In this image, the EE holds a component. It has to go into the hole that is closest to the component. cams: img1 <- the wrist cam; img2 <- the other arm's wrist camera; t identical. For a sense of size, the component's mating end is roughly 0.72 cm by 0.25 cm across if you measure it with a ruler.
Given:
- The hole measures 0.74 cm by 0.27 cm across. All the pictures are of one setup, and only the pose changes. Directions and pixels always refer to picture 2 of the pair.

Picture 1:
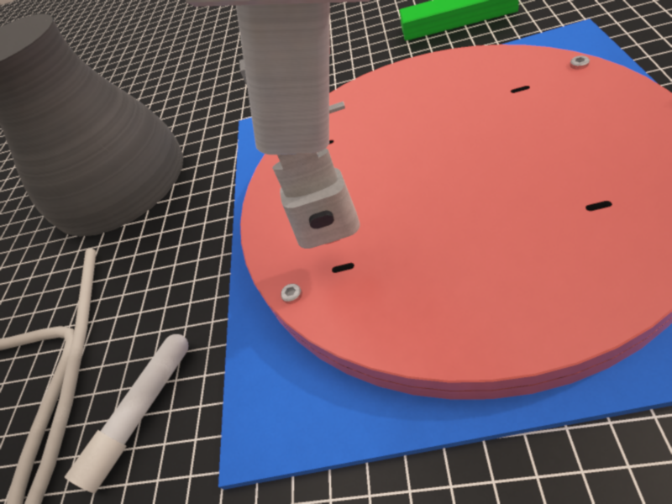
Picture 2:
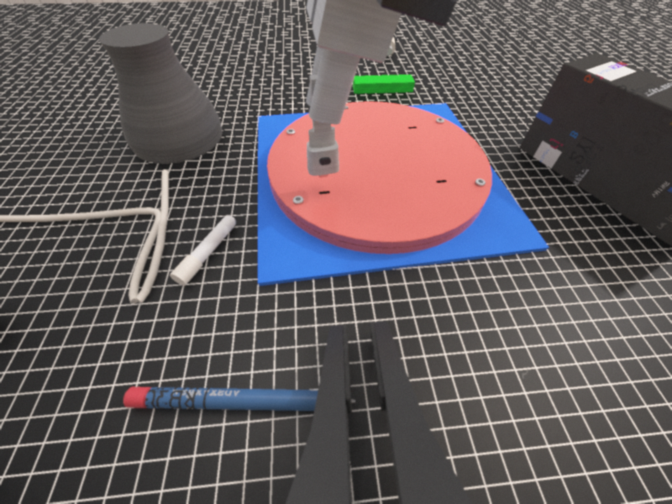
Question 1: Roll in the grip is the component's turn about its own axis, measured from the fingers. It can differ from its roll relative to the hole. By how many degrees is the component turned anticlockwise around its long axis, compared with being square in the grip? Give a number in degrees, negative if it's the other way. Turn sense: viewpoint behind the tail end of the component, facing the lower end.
5

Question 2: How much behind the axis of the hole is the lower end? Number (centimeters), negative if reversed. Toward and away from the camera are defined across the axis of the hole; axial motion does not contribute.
0.16

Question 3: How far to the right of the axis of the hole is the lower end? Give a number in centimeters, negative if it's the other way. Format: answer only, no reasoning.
-0.04

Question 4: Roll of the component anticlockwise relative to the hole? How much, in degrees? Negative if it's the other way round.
5

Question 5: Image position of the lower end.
(323, 176)

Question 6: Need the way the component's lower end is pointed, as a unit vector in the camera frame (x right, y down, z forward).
[-0.01, 0.64, 0.77]

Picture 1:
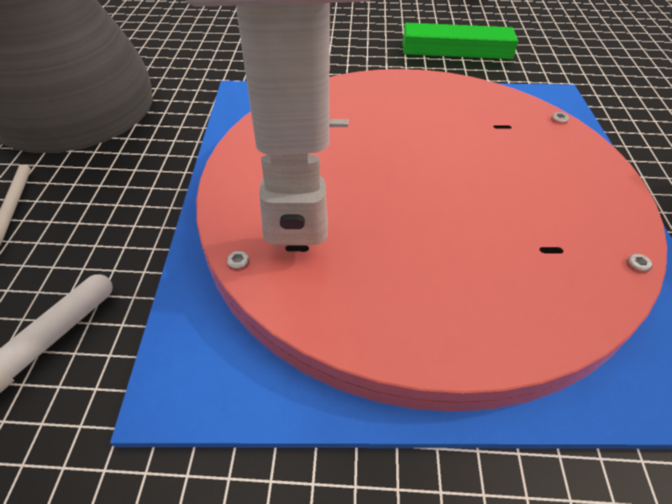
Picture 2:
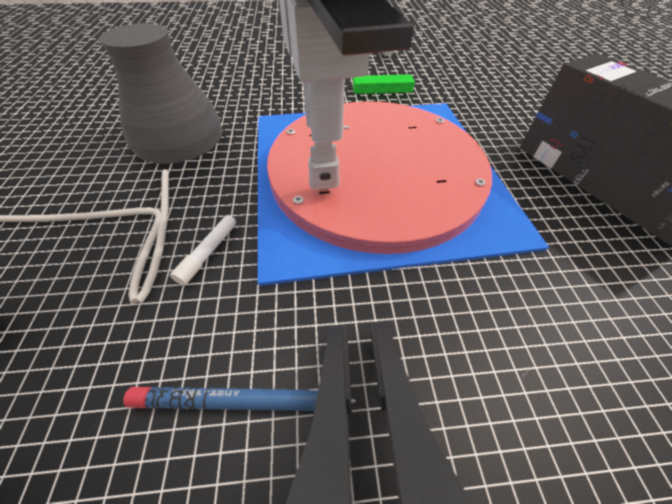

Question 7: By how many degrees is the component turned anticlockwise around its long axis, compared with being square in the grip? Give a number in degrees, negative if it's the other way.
-6

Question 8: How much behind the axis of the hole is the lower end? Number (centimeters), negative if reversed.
-0.01

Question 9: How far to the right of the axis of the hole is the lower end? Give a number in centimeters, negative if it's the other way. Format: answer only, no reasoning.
0.00

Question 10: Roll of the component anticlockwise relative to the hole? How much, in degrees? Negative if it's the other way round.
0

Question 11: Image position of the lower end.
(324, 189)

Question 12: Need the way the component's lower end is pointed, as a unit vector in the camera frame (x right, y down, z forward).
[-0.01, 0.62, 0.78]
